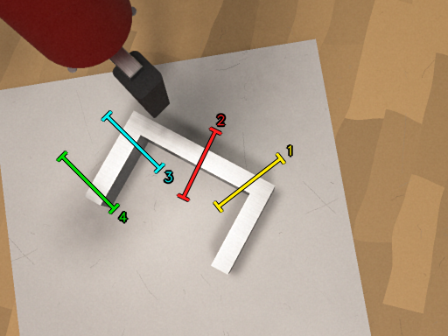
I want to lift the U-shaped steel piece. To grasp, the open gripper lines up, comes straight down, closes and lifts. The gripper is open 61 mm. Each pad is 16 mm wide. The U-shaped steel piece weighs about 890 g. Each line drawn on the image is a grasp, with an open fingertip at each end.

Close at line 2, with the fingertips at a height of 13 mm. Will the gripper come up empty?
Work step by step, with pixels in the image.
Open fingertips: (183, 197) and (215, 131)
Way in: clear.
The fingers overlap it by 18 mm from their tips.
Width at the pads: 14 mm
Once gripped, the pads press on it head-on.
Weight: about 890 g
Center of mass: (190, 179), 19 mm horizontally from the middle of where it's gripped
The pads can hold that.
Answer: No.
